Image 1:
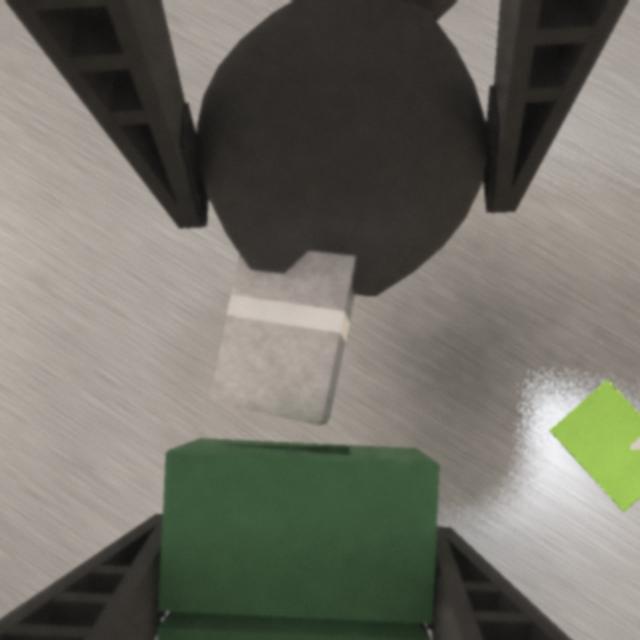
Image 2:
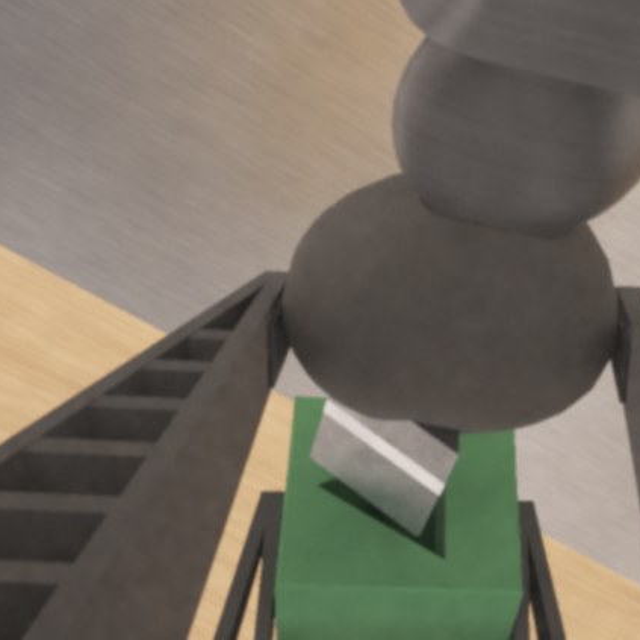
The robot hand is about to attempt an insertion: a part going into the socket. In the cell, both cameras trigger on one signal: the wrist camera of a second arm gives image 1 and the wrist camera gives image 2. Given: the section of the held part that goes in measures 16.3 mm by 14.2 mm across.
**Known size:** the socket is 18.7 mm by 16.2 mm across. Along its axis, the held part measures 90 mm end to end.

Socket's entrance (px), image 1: [305, 448]
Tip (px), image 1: [286, 417]
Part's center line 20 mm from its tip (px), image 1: [319, 253]
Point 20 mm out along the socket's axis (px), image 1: [313, 280]
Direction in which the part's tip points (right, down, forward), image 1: [-0.20, 0.98, 0.00]
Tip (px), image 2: [384, 471]
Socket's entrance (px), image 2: [402, 488]
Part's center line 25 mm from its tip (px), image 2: [433, 354]
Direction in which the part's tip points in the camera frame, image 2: [-0.27, 0.67, 0.69]
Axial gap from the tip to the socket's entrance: 0.0036 m
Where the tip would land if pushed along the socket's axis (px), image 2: [383, 486]
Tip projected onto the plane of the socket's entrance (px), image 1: [285, 447]
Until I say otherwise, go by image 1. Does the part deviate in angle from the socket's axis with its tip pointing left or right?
Left
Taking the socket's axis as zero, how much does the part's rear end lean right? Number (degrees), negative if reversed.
9
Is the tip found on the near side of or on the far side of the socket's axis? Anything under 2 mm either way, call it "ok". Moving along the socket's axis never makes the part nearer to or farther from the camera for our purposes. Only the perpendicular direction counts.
ok
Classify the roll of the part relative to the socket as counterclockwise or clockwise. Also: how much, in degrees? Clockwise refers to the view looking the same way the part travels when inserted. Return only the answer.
3 degrees clockwise
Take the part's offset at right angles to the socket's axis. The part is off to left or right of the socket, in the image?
Left
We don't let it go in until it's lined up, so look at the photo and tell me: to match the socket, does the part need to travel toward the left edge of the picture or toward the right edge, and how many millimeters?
Toward the right edge, 2.5 mm
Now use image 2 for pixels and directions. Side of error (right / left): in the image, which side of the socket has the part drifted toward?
Left
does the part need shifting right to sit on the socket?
yes
